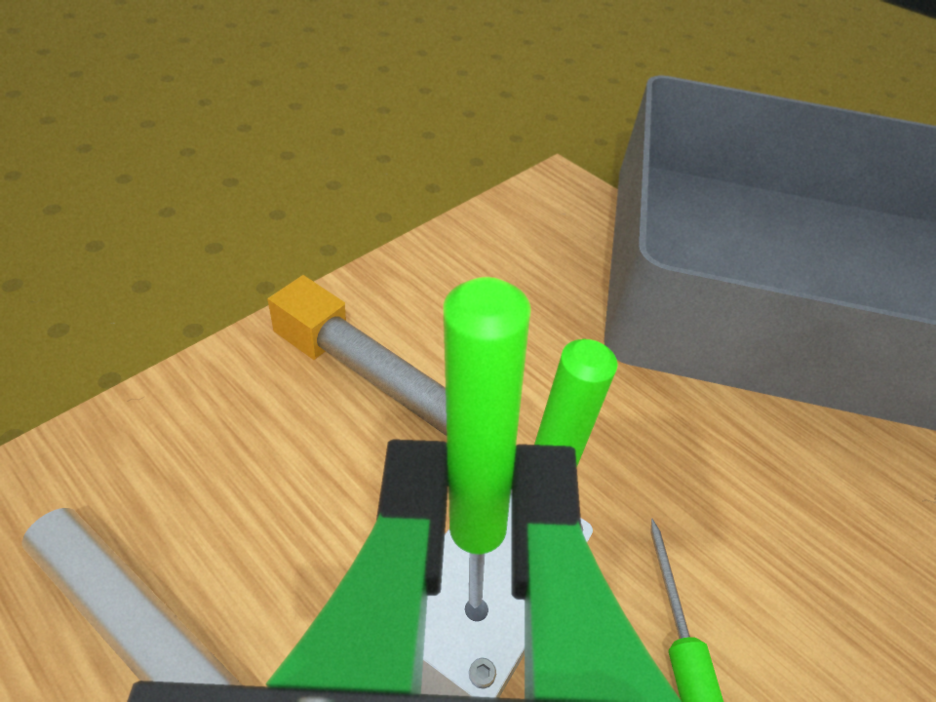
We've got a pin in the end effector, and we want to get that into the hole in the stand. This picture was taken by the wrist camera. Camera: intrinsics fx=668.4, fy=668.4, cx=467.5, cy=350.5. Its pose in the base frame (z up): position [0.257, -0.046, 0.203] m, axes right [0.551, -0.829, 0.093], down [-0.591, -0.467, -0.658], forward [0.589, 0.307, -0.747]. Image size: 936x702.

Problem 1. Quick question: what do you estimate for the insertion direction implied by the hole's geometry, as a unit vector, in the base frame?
[0.00, 0.00, -1.00]

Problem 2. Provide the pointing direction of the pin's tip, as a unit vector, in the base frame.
[0.04, -0.08, -1.00]

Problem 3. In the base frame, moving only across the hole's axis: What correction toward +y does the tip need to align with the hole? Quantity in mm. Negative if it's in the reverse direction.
0.7

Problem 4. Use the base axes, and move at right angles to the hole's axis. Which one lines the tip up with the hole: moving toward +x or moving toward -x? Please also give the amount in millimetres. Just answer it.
+x, 3.8 mm

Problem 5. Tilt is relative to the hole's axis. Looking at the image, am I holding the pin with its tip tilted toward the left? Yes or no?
No

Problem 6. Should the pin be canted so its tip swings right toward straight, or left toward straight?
Left

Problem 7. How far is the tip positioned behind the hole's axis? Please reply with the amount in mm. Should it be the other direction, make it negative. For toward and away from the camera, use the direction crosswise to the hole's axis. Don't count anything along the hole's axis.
-3.8

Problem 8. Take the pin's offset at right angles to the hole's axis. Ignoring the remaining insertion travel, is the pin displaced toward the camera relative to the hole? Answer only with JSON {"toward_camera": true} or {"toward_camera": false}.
{"toward_camera": true}
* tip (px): (475, 607)
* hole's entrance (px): (476, 609)
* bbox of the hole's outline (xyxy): [464, 597, 488, 621]
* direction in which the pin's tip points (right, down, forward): [-0.01, 0.67, 0.74]
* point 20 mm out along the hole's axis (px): (485, 578)
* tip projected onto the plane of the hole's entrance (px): (470, 623)
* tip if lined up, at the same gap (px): (481, 593)
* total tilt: 5 degrees
